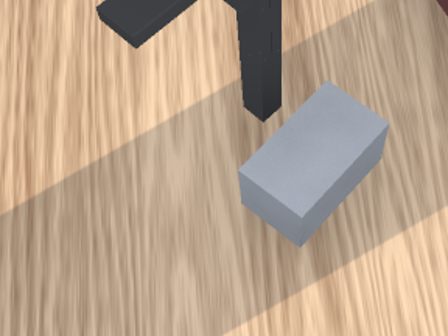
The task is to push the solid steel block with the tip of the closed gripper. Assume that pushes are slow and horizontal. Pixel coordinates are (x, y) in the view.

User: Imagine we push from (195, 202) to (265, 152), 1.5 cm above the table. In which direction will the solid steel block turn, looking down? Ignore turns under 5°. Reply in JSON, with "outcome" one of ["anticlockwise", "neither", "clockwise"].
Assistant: {"outcome": "neither"}
